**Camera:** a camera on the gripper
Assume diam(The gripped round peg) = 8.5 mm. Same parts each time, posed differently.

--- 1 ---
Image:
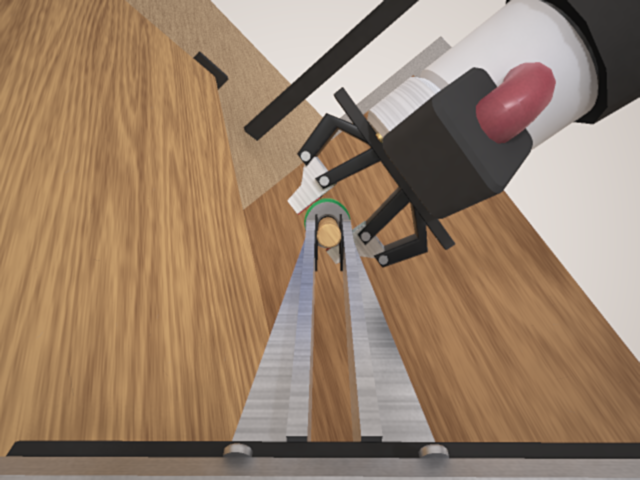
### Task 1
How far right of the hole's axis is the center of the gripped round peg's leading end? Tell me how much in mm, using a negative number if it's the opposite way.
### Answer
0.0

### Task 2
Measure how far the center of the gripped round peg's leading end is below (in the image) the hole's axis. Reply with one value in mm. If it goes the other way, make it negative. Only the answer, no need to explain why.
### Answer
0.0
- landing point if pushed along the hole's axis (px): (327, 225)
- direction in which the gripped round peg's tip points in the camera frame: [0.01, -0.14, 0.99]

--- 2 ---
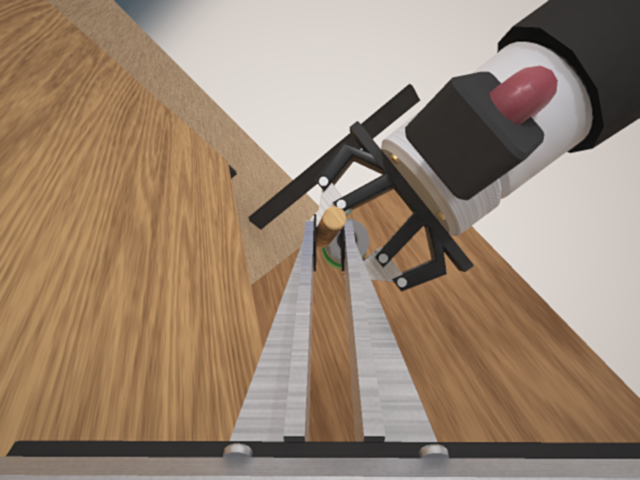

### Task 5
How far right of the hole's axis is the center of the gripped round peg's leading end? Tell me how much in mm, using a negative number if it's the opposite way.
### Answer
-11.4

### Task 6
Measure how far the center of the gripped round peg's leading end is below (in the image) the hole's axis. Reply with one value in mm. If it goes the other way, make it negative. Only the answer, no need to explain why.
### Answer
-0.1
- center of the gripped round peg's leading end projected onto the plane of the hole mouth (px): (321, 240)
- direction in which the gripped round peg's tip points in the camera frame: [-0.14, 0.23, 0.96]

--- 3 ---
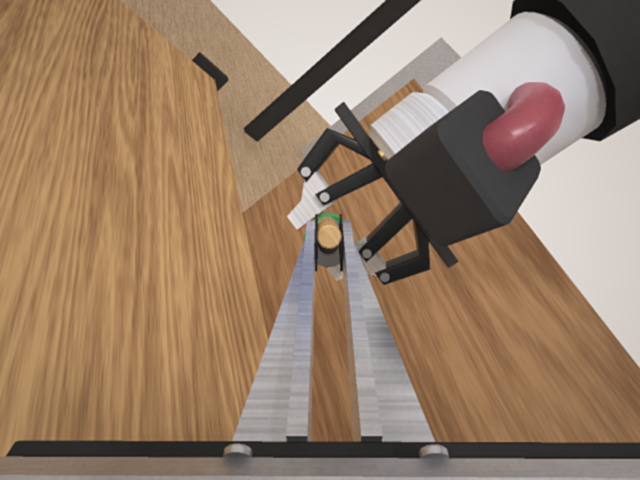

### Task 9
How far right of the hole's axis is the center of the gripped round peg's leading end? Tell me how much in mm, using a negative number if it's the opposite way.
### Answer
-0.3

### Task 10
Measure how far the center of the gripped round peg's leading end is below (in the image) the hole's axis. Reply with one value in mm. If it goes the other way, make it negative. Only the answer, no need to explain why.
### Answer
-8.1
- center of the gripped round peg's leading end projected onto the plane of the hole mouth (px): (327, 226)
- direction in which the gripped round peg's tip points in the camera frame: [0.00, -0.16, 0.99]
